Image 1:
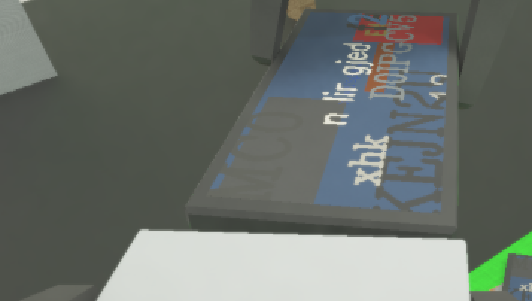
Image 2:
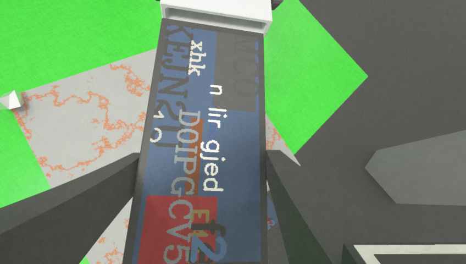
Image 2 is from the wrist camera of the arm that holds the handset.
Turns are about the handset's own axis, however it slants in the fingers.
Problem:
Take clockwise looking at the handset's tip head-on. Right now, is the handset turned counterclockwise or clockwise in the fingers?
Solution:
Counterclockwise
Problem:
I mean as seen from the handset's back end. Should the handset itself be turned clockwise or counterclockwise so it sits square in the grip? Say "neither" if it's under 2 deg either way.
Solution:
Counterclockwise
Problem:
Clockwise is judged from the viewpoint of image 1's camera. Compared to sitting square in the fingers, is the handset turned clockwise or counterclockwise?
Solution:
Counterclockwise
